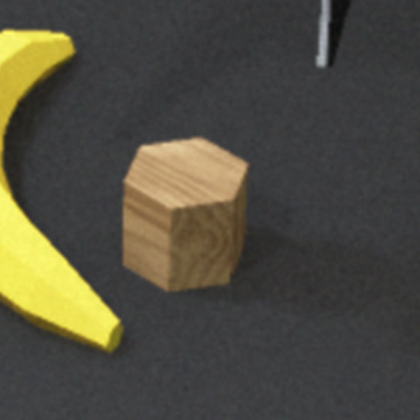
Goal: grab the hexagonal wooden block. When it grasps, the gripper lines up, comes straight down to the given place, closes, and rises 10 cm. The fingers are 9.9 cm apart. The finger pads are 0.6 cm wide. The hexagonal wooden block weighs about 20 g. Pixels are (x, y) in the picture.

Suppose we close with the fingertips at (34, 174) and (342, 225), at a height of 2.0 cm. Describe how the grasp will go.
It's held firmly, and lifts cleanly.
